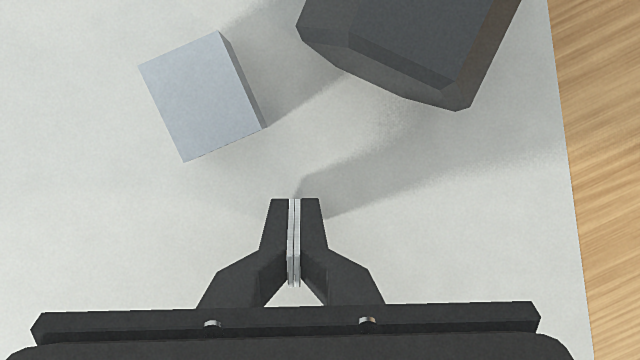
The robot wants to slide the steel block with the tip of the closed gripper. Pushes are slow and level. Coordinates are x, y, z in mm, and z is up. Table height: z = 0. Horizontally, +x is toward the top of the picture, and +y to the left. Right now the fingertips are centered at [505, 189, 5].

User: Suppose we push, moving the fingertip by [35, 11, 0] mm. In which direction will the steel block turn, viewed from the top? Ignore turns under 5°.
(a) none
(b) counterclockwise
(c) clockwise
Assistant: b

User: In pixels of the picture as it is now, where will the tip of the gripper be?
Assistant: [261, 111]

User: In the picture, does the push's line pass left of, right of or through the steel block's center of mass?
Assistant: Right of it
